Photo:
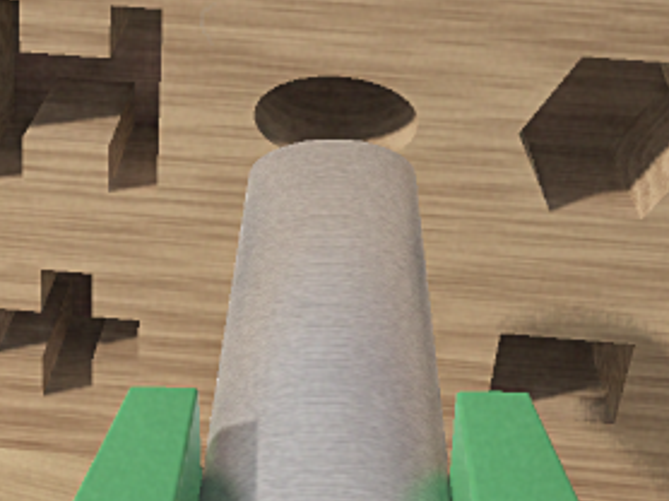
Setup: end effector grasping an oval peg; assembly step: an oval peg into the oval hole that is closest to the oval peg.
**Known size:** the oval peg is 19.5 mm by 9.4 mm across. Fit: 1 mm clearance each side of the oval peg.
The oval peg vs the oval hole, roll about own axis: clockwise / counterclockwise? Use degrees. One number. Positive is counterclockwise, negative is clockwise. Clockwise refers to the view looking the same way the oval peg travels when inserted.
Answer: 5
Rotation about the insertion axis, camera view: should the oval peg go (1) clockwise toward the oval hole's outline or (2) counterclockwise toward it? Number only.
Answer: 1
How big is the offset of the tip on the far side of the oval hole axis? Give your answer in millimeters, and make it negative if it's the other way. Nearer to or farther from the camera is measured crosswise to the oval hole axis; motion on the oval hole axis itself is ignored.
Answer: -0.9
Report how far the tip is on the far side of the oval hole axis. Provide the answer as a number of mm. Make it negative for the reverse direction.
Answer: -0.9
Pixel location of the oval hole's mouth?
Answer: x=335, y=119
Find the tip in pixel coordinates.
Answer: x=331, y=174
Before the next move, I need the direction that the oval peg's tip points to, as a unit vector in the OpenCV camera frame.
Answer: [0.10, -0.55, 0.83]
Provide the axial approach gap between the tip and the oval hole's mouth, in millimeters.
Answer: 21.4 mm
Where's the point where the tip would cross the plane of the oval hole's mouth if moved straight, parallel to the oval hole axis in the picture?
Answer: x=333, y=113
